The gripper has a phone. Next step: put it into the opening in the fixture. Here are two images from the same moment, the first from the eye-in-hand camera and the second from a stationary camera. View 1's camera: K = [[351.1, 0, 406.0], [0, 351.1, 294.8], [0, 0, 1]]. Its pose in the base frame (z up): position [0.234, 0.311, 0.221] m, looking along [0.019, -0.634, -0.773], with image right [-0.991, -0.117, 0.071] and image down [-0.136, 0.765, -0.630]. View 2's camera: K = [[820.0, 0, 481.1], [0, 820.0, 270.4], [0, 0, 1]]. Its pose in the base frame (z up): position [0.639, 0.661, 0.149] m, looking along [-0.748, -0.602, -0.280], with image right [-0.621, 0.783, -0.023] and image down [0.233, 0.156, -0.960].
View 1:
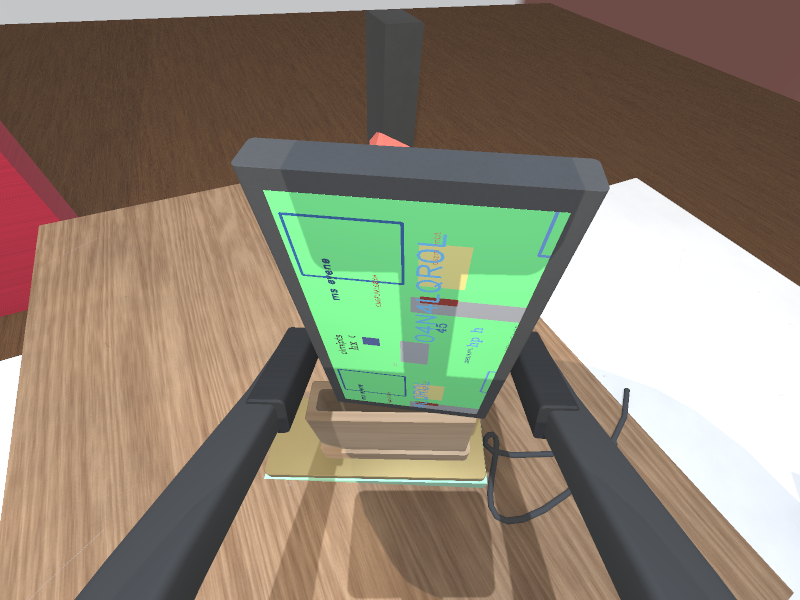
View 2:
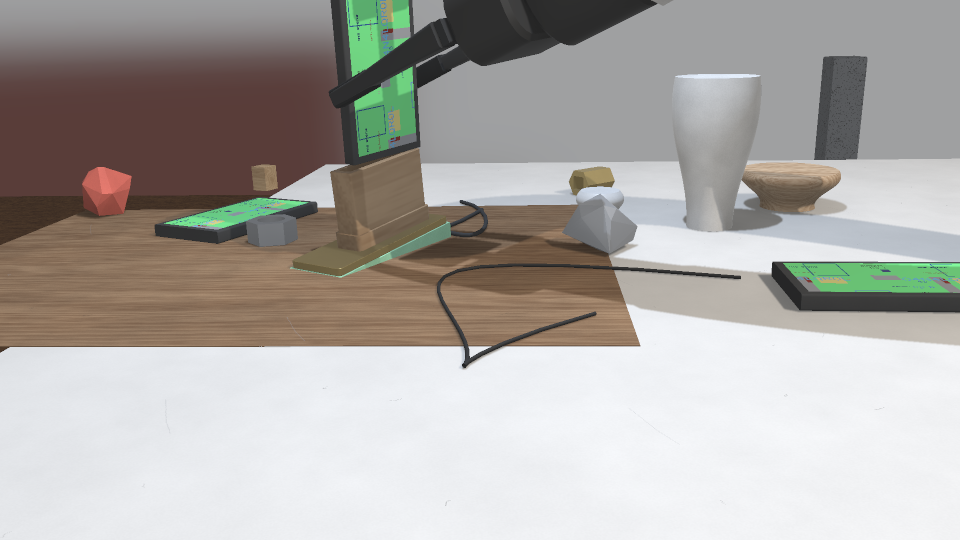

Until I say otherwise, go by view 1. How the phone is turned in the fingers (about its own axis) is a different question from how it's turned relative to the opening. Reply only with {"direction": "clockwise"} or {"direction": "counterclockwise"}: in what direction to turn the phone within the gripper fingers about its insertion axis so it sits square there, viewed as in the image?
{"direction": "counterclockwise"}

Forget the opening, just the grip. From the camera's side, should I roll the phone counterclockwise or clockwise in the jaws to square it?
counterclockwise

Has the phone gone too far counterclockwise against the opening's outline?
No

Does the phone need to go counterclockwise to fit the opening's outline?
Yes

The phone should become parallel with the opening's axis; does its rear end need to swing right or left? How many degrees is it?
Left, 0.8 degrees

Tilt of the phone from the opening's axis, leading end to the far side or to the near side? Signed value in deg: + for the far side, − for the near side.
+2.5

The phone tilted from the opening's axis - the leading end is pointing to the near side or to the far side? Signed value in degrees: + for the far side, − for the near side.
+2.5
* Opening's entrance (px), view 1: [391, 400]
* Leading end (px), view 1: [411, 399]
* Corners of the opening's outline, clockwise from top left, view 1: [319, 388], [464, 390], [466, 413], [315, 411]
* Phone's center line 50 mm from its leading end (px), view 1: [412, 346]
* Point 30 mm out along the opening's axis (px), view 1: [386, 370]
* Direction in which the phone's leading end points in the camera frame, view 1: [0.01, 0.60, 0.80]
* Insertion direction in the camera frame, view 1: [0.02, 0.63, 0.77]
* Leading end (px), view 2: [384, 154]
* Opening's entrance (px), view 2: [376, 159]
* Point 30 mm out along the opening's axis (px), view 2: [371, 116]
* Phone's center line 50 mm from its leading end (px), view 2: [379, 83]
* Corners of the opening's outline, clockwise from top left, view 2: [337, 170], [400, 148], [411, 149], [349, 171]
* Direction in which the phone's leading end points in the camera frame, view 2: [0.03, 0.93, 0.36]
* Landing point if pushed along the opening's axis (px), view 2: [384, 156]
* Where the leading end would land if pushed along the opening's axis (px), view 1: [411, 400]

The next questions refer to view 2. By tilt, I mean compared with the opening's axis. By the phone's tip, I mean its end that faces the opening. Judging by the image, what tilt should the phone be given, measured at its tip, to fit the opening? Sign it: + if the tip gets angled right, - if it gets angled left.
2.5°

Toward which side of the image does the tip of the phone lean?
Left
